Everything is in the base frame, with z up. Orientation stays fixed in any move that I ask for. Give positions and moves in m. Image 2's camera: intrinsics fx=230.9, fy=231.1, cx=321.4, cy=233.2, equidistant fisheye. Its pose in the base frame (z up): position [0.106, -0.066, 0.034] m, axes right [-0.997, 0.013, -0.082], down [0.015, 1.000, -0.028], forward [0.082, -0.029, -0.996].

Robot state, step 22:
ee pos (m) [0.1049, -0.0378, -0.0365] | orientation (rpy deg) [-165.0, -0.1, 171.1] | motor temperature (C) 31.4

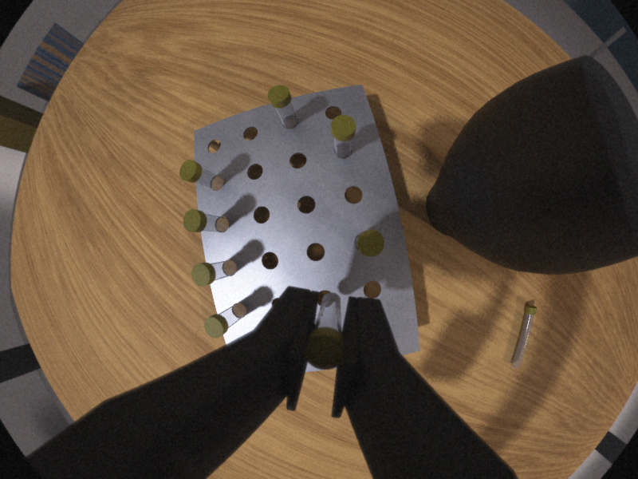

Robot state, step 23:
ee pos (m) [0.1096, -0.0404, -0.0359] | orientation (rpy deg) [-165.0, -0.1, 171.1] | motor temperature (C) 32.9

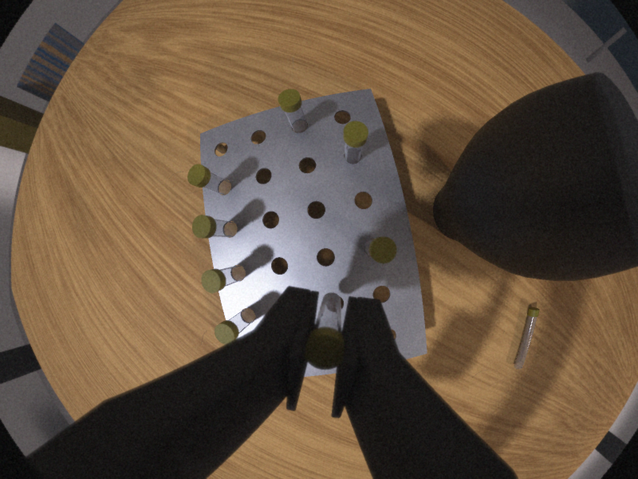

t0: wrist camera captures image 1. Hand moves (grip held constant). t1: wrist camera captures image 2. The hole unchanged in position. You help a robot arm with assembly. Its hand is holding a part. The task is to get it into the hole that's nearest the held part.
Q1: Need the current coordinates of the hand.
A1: [0.1096, -0.0404, -0.0359]

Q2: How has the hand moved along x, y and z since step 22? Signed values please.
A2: [0.0047, -0.0026, 0.0006]

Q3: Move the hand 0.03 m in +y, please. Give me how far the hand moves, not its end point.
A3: [0.0000, 0.0300, 0.0000]
